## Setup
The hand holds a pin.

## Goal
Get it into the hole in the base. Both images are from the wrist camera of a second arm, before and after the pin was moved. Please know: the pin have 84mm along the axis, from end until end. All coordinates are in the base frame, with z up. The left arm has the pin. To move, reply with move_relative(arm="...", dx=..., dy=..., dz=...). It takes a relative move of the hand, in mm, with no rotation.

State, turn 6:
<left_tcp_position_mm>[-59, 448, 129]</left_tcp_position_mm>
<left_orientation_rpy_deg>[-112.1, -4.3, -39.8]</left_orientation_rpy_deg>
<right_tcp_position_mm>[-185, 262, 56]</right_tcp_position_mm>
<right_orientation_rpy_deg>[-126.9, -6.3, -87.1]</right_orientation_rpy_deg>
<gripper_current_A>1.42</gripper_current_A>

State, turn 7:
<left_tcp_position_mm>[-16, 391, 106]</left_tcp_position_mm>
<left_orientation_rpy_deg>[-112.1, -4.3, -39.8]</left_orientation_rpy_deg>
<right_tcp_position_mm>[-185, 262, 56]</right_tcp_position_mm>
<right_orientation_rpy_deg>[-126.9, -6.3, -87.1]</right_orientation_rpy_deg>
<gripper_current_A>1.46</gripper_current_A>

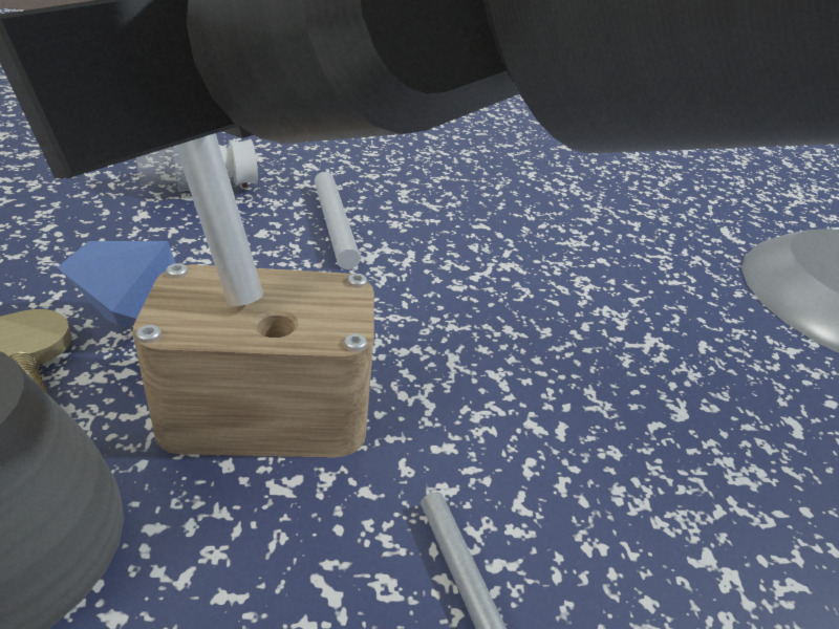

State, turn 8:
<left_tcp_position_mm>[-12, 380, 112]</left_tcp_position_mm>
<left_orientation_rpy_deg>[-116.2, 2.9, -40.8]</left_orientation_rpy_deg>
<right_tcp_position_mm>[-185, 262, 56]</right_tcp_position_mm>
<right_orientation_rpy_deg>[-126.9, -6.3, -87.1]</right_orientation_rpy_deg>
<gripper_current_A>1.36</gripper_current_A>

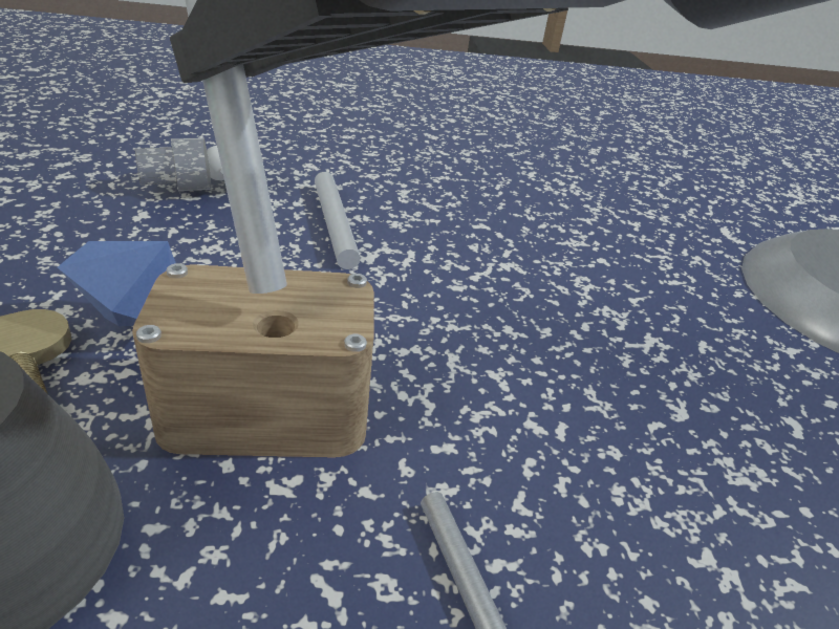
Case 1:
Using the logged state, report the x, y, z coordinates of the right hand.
[-185, 262, 56]

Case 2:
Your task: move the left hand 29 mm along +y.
move_relative(arm="left", dx=0, dy=29, dz=0)

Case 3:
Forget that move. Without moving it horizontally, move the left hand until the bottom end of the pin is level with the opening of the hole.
move_relative(arm="left", dx=0, dy=0, dz=-11)
